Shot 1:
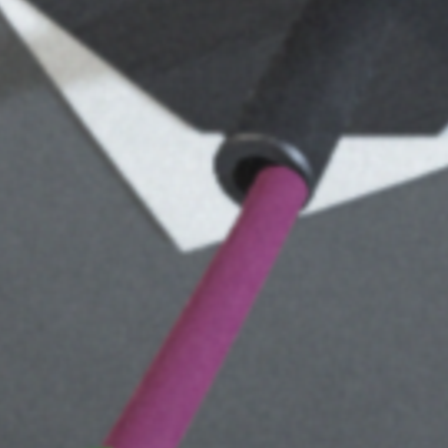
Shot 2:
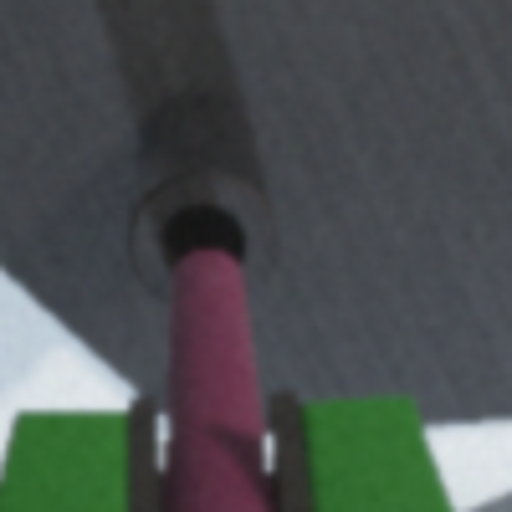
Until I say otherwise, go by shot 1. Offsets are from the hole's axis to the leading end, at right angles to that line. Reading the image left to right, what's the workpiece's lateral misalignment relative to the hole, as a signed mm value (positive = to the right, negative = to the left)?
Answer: +1.9 mm

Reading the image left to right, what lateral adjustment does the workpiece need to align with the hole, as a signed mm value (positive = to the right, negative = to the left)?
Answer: -1.9 mm

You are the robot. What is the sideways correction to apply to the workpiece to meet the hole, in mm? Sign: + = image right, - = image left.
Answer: -1.9 mm

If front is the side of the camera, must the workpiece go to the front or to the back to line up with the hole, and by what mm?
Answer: To the back, 1.4 mm.
